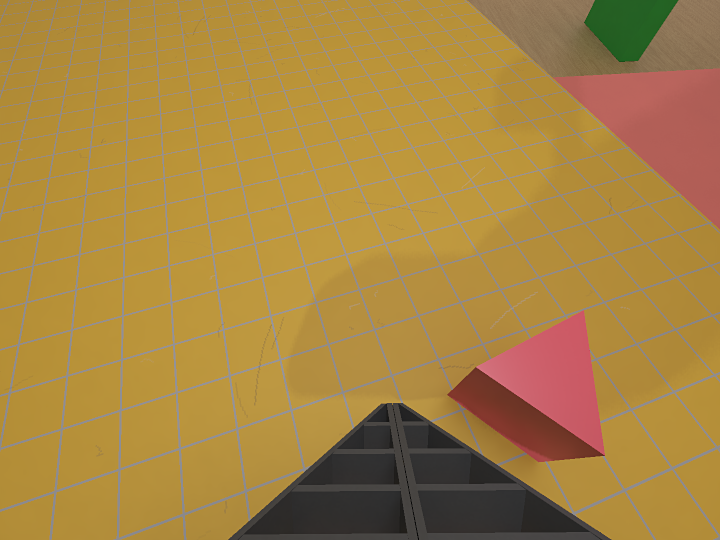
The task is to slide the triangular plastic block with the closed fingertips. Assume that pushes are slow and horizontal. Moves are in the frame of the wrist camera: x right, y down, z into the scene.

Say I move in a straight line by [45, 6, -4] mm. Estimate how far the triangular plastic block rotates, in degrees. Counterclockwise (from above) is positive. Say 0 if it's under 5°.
19
